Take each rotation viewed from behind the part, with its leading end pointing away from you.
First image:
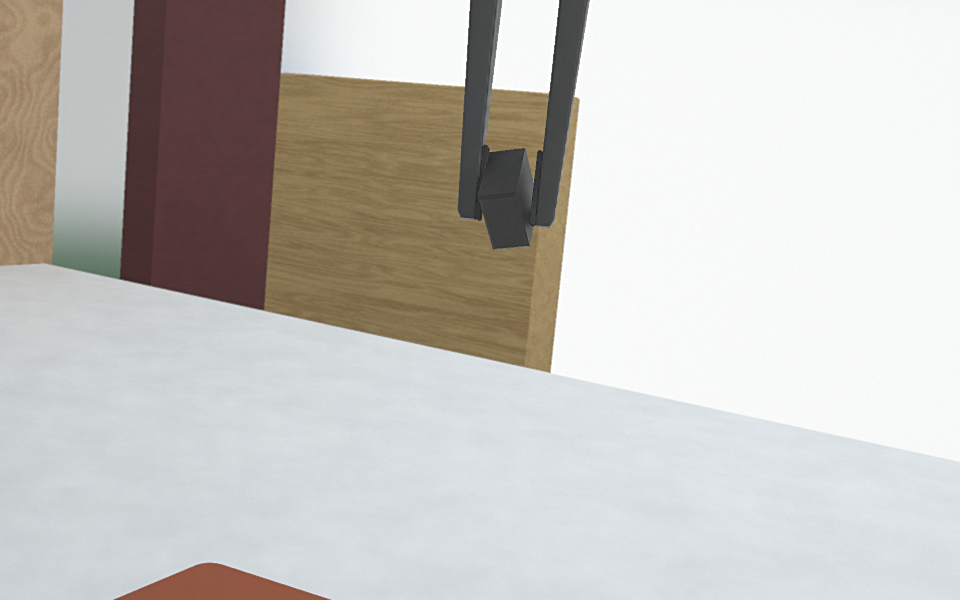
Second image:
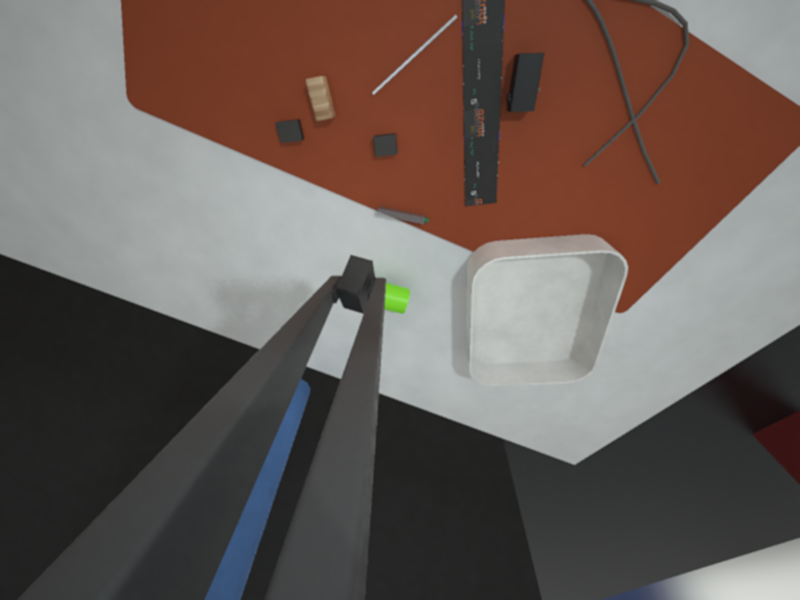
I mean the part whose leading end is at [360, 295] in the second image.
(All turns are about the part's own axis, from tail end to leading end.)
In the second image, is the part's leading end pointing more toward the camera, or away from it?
away
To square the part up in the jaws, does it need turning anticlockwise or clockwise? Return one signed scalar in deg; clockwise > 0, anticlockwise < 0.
-14
